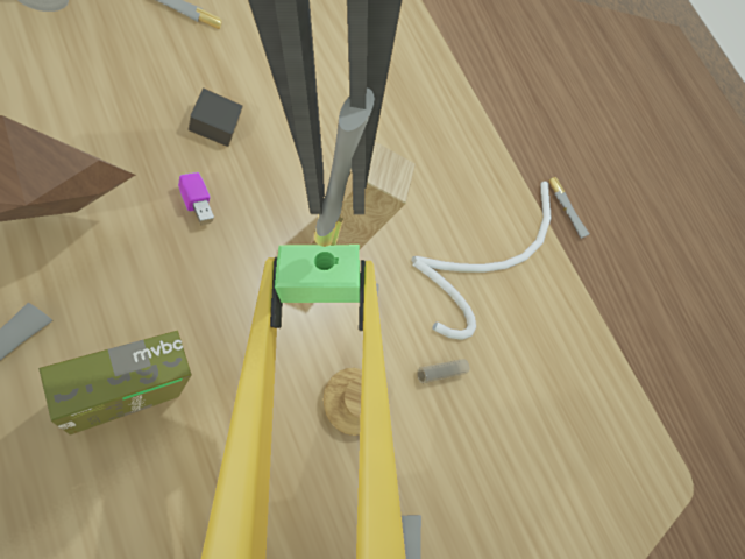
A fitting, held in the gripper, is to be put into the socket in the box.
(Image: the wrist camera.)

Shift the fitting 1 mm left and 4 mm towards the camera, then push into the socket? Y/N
No. Tilt the fitting's tail end 11 deg left and 5 deg away from the camera, pivoting on its leading end. Roll it 23 deg counterclockwise, as seen from its tail end. Then make that move, and push it straight in.

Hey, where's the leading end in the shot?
(323,240)

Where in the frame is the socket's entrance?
(324,260)

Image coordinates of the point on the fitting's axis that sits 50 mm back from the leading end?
(345,152)

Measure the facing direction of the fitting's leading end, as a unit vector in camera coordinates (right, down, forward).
[-0.19, 0.38, 0.91]

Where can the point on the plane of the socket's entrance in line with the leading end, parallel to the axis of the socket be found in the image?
(325,250)
